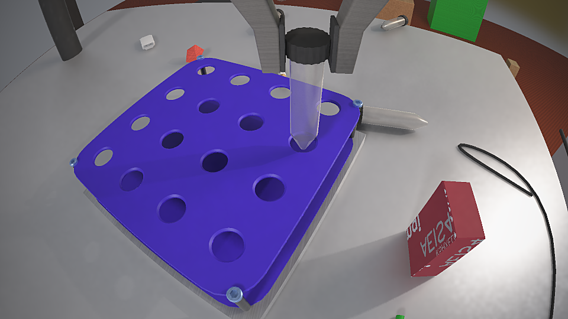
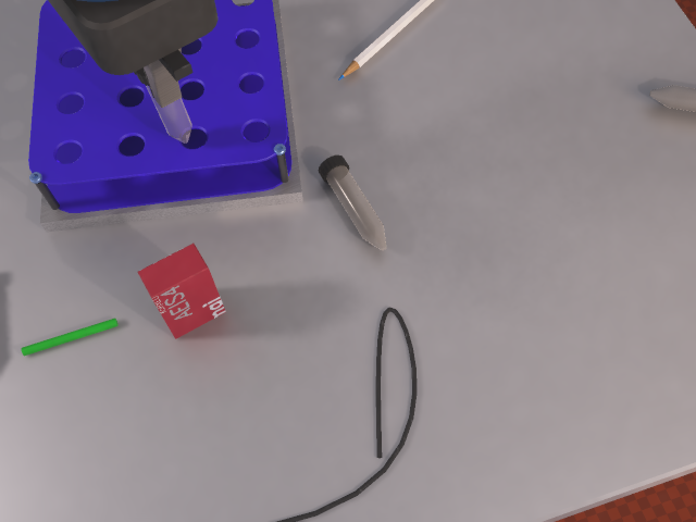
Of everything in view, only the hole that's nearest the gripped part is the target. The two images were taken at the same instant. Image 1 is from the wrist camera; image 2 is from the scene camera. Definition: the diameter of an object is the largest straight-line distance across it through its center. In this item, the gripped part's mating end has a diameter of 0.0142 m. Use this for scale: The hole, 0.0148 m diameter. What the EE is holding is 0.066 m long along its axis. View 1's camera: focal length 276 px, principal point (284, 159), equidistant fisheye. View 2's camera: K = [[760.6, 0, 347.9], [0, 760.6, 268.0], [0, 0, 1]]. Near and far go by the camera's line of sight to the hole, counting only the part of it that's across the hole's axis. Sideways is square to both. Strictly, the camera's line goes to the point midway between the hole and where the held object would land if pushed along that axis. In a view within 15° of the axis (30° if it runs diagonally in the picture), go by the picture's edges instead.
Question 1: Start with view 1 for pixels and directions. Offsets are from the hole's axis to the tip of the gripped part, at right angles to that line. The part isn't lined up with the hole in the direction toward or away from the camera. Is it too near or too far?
Too near
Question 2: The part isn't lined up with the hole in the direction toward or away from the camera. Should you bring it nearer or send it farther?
Farther
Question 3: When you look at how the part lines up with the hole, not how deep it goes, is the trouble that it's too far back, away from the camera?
No
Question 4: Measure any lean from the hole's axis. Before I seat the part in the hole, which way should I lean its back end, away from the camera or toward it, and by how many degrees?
Away from the camera, by 3.0 degrees.
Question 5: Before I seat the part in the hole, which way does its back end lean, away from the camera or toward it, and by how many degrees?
Toward the camera, by 3.0 degrees.
